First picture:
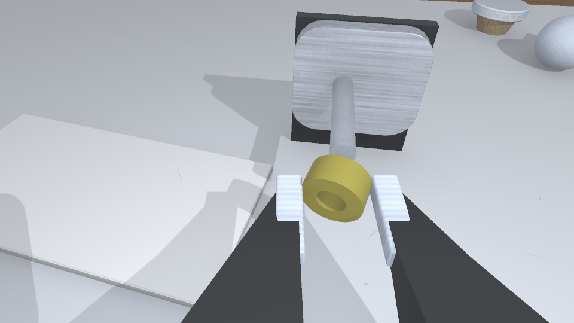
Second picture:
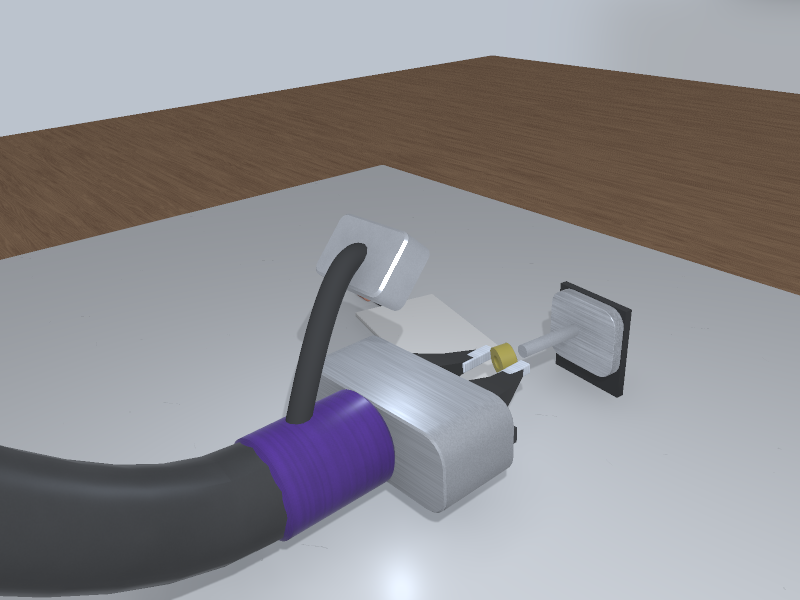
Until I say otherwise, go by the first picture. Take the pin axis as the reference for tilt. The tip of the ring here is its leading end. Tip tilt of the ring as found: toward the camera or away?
As found, the tip is tilted 7.0° toward the camera.
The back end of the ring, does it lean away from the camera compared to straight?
Yes
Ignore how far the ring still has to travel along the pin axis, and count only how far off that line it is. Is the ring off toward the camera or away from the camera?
away from the camera
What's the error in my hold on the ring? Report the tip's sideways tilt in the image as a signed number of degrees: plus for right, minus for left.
17.2°
